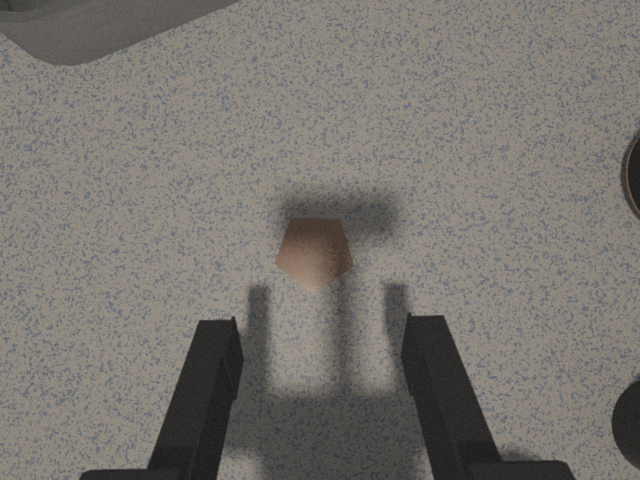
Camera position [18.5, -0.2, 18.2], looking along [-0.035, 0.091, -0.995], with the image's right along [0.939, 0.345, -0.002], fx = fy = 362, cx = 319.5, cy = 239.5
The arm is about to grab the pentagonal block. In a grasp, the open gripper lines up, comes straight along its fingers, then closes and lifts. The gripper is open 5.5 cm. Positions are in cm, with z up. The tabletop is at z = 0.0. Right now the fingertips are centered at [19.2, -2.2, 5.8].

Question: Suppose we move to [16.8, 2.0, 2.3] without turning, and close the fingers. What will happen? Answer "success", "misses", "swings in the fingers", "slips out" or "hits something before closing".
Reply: success
